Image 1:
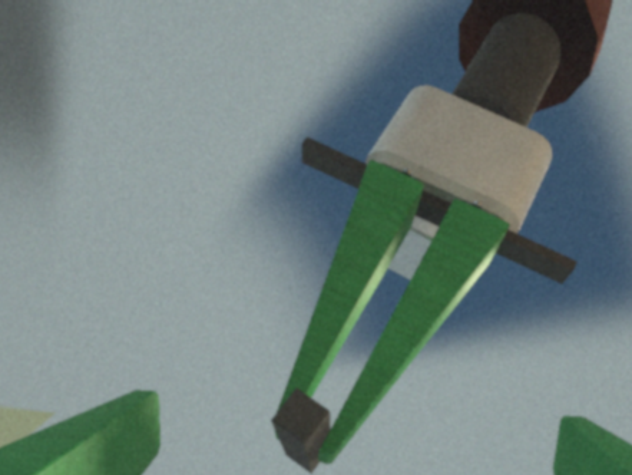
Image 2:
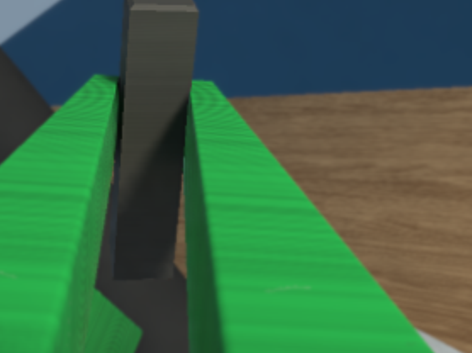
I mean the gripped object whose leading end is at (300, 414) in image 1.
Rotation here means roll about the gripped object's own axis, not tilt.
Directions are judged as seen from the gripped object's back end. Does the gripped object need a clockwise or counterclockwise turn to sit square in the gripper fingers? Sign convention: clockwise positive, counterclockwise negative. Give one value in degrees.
8.3

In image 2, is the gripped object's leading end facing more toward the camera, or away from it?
Away

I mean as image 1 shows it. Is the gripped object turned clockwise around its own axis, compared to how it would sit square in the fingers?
Yes
